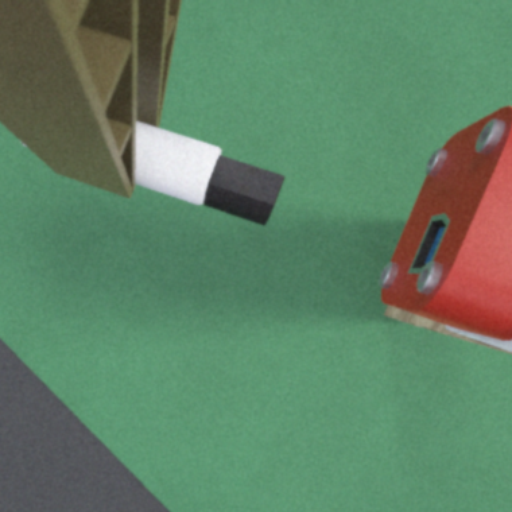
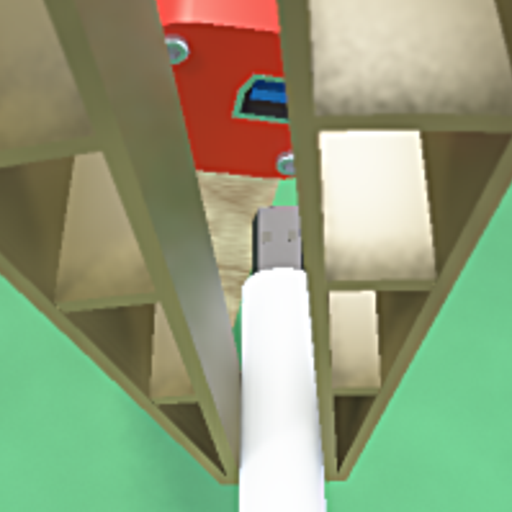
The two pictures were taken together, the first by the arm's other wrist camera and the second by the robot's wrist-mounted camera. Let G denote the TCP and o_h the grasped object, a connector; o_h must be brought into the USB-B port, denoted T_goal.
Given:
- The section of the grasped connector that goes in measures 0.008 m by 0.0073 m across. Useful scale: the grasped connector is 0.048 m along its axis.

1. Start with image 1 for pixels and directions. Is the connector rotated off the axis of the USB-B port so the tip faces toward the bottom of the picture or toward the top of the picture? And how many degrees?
0°

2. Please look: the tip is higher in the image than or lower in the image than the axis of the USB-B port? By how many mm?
1 mm lower

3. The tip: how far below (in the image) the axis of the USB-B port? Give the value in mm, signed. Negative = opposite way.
1

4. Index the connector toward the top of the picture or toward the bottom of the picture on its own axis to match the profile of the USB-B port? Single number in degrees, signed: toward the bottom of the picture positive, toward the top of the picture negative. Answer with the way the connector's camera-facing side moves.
16

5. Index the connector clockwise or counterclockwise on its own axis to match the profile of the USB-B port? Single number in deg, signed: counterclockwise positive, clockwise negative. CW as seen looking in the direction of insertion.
-16
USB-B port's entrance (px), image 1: (430, 244)
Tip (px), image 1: (276, 198)
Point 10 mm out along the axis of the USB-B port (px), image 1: (372, 225)
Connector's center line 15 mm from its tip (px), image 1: (195, 172)
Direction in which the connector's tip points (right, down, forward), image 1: [0.93, 0.35, -0.15]
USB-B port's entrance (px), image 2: (271, 99)
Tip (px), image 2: (281, 220)
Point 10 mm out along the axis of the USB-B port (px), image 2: (271, 141)
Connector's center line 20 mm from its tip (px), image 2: (281, 338)
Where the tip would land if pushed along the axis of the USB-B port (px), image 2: (280, 94)
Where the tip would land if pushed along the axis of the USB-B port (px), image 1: (430, 250)
